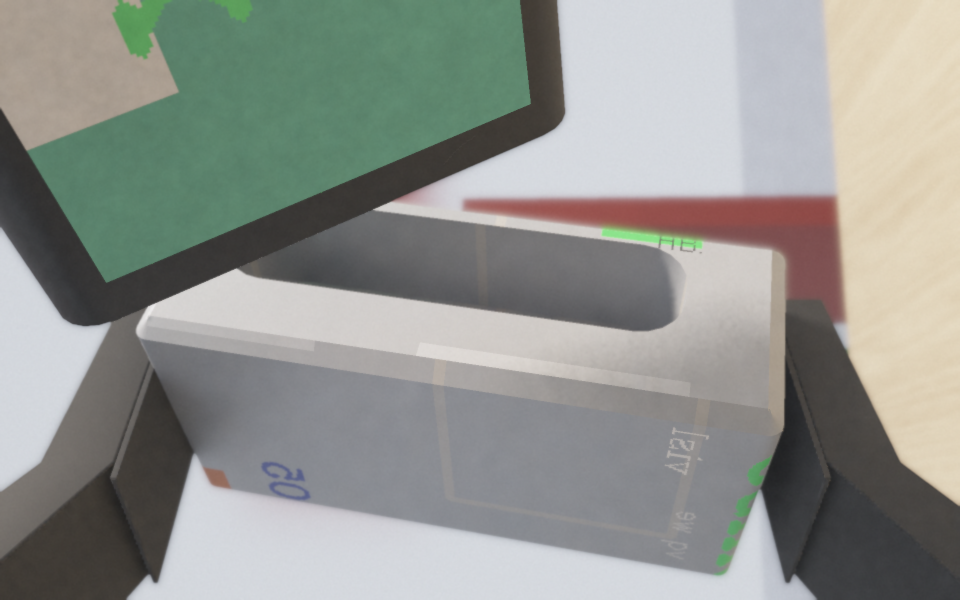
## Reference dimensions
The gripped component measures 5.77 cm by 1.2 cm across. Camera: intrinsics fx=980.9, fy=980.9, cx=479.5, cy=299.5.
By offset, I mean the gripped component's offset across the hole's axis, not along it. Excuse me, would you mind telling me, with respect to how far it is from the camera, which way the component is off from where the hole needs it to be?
Too near the camera

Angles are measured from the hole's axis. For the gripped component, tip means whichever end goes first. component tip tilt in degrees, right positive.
5

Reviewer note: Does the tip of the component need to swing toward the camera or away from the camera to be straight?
The tip needs to swing 3° away from the camera.

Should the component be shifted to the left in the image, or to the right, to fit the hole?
It should be shifted to the right.

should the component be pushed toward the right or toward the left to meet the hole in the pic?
toward the right

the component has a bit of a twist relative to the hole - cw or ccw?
ccw

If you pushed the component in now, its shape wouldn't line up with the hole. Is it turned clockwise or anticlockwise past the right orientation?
It's turned anticlockwise past it.
